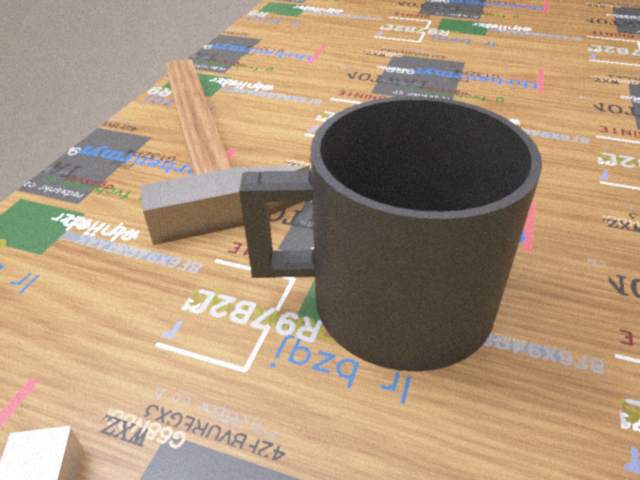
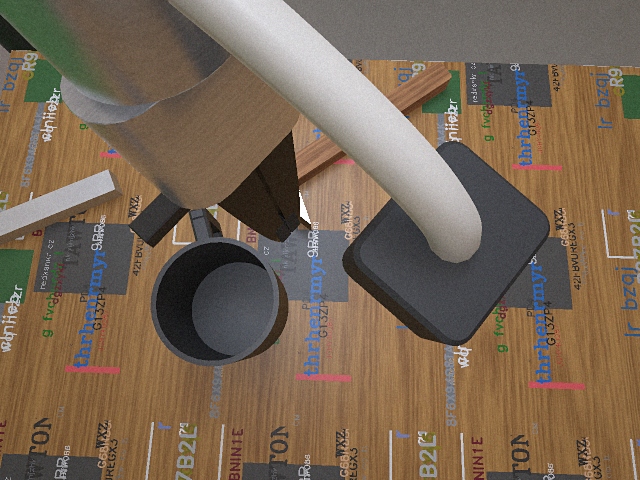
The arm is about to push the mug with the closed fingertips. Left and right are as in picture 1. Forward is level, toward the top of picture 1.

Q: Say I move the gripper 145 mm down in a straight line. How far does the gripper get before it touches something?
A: About 94 mm
